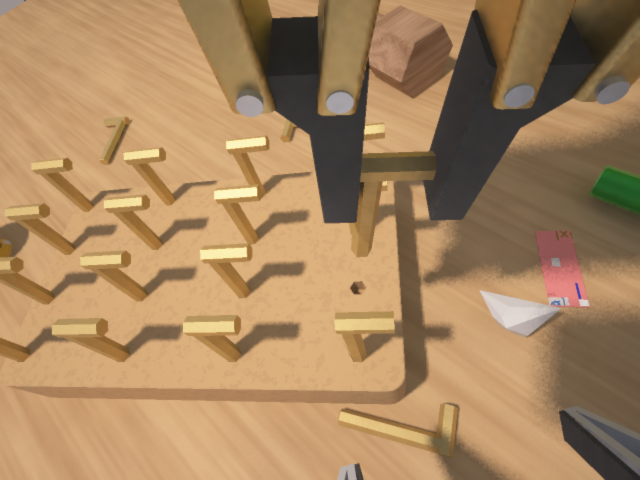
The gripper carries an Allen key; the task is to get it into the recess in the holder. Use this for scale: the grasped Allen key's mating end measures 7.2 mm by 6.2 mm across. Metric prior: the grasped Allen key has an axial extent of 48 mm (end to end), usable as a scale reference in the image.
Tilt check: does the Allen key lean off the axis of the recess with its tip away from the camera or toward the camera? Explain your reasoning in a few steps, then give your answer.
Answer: Tip at (361, 249)
30 mm back along its center line: (367, 200)
If it were straight, that would be at (350, 197)
The difference has a component of 6.0 px toward the camera
At about 2.76 px/mm, that's 6.0 / 2.76 = 2.2 mm
Its tail end leans asin(2.2 / 30) = 4° that way, so its tip points away from the camera
Final answer: away

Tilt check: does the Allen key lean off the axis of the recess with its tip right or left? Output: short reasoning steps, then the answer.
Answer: Tip at (361, 249)
30 mm back along its center line: (367, 200)
If it were straight, that would be at (350, 197)
The difference has a component of 15.1 px right
At about 3.53 px/mm, that's 15.1 / 3.53 = 4.3 mm
Its tail end leans asin(4.3 / 30) = 8° that way, so its tip points left
Final answer: left

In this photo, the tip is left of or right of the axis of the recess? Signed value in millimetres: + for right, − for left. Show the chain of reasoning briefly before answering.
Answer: Tip at (361, 249), recess at (358, 287)
Gap along the axis ≈ 41.5 mm
Pushed straight in, it lands at (370, 297)
Its miss has a component of 10.0 px right
Scale that way ≈ 2.27 px/mm
Offset = 10.0 / 2.27 = 4.4 mm
Final answer: +4.4

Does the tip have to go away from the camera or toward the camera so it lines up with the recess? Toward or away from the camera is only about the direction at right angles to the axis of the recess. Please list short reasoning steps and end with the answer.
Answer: Tip at (361, 249), recess at (358, 287)
Gap along the axis ≈ 41.5 mm
Pushed straight in, it lands at (370, 297)
Its miss has a component of 12.2 px toward the camera
Scale that way ≈ 2.07 px/mm
Offset = 12.2 / 2.07 = 5.9 mm
Final answer: away

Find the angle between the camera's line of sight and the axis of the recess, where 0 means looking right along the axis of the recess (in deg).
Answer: 26°

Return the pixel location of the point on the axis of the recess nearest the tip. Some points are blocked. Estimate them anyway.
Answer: (345, 238)
